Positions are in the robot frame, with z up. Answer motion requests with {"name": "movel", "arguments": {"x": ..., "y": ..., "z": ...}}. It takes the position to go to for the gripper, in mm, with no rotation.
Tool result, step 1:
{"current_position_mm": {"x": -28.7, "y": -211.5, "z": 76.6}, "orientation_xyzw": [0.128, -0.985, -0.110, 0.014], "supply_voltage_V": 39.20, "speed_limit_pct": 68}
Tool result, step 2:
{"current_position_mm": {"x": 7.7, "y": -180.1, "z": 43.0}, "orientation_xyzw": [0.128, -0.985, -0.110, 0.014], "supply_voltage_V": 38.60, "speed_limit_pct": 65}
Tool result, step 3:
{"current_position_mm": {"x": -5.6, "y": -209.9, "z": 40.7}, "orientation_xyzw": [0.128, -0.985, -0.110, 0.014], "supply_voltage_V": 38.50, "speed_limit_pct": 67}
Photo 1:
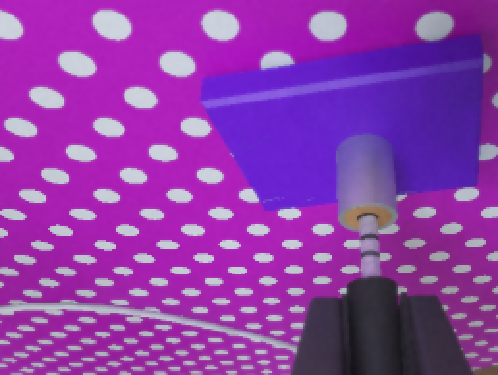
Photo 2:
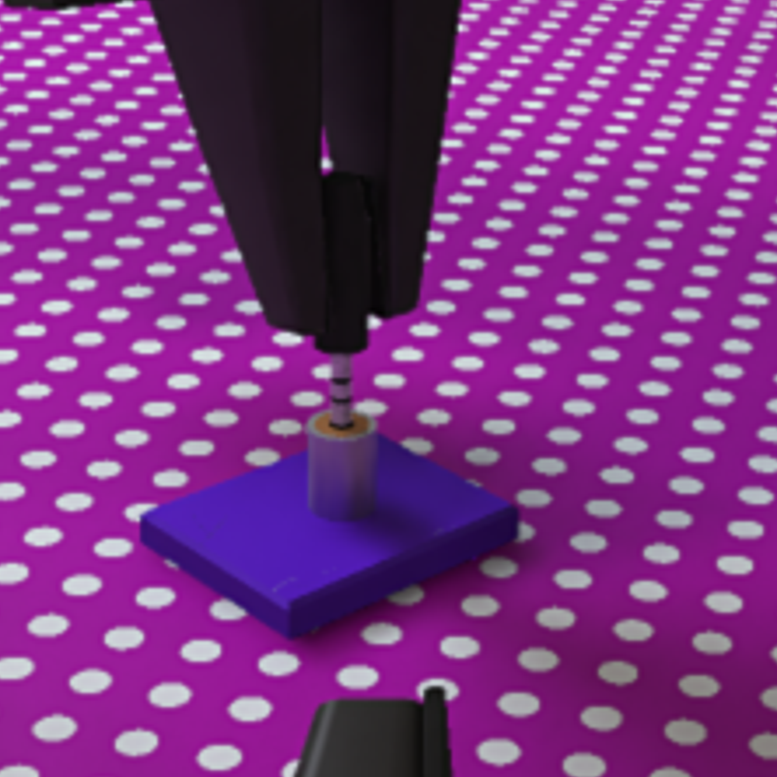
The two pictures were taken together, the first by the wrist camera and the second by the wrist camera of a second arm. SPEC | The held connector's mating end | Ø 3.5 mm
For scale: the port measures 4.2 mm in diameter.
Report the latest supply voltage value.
38.50 V

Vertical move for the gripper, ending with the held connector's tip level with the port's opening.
{"name": "movel", "arguments": {"x": -5.6, "y": -209.9, "z": 40.5}}

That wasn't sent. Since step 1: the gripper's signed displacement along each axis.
{"x": 23.1, "y": 1.6, "z": -35.9}

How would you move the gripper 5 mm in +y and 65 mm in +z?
{"name": "movel", "arguments": {"x": -5.6, "y": -204.9, "z": 105.7}}
